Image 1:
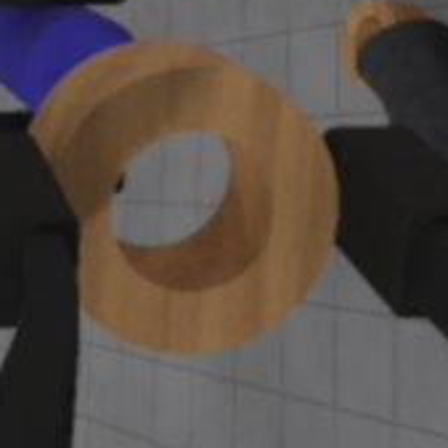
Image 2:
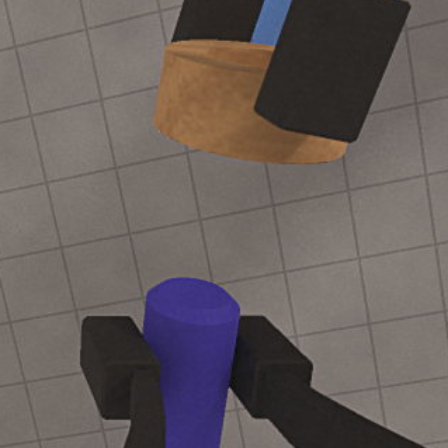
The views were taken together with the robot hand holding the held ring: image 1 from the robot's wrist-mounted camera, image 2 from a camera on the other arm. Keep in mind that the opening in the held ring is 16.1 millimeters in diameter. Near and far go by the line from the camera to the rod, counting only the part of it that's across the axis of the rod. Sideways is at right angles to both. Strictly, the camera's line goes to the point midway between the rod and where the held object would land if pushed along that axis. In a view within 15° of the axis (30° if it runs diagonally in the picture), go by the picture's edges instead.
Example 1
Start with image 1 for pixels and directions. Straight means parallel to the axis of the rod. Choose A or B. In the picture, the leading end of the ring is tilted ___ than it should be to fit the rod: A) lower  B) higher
B
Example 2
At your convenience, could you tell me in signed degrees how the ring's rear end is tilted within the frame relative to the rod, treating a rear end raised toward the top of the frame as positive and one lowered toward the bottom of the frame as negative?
-3.2°
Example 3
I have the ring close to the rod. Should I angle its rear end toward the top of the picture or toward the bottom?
Top
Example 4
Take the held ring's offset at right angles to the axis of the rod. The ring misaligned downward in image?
Yes
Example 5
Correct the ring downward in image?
No
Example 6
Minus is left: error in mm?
-1.3 mm
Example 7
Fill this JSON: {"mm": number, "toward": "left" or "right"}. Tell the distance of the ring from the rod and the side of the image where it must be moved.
{"mm": 1.3, "toward": "right"}
